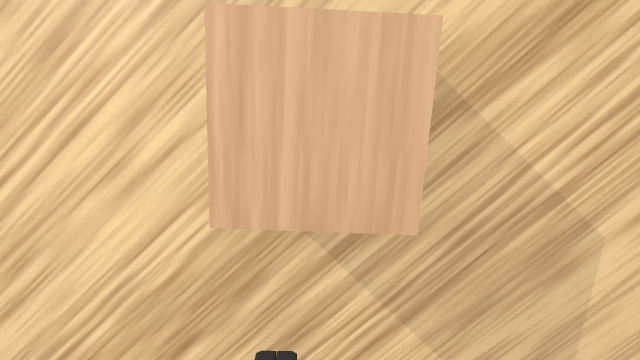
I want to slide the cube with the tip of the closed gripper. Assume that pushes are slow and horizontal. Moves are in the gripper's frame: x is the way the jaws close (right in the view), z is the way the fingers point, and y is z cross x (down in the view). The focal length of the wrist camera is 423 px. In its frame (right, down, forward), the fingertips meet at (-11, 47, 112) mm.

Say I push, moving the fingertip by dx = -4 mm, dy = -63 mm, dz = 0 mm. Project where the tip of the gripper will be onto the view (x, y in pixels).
(258, 115)

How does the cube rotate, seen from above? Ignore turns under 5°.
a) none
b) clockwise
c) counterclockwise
b
